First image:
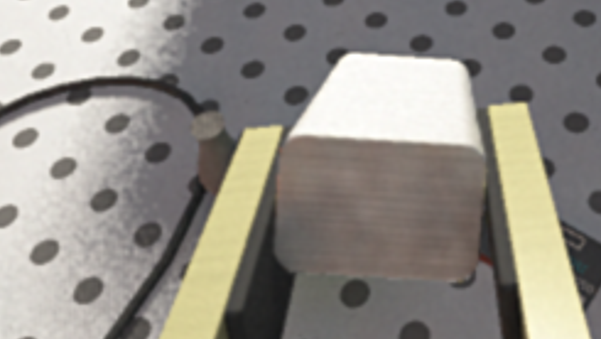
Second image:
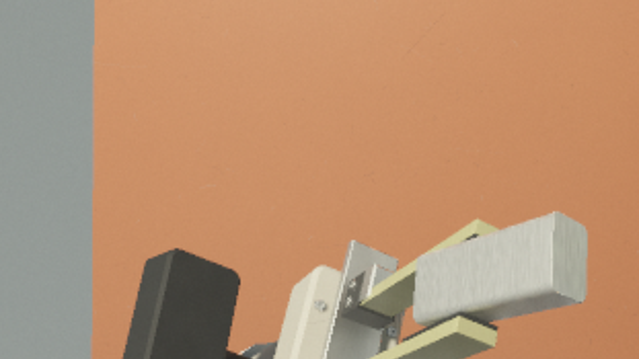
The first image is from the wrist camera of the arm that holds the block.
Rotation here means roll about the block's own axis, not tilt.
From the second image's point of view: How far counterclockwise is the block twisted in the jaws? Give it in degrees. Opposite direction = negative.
9
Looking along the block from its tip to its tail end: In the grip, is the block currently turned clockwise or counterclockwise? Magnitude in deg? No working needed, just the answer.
9° counterclockwise
